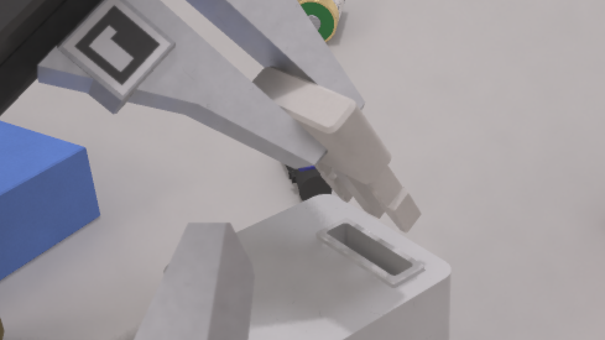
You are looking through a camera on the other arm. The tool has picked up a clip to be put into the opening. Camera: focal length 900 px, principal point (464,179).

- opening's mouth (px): (368,248)
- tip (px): (380,206)
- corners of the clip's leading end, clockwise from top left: (356,180), (422,213), (406,233), (340,199)
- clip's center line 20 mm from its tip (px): (349,165)
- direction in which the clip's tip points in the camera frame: [0.32, 0.55, 0.77]
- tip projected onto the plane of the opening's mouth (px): (381,241)
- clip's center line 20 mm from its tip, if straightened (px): (379,142)
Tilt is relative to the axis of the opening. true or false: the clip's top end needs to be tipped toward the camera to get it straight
false
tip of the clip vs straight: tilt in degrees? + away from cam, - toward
+21.8°
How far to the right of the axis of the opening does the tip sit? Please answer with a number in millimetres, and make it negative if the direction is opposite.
3.5
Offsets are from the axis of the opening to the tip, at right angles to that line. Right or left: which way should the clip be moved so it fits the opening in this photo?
left
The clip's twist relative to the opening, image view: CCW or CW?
CCW
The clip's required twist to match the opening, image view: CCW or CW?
CW
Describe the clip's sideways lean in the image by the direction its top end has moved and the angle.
Left, 22.7°
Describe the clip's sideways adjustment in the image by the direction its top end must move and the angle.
Right, 22.7°
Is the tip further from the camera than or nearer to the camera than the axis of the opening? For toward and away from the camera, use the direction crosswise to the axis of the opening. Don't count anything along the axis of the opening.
further
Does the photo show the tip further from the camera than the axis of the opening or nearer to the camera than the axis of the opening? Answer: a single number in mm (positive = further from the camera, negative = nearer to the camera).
2.9
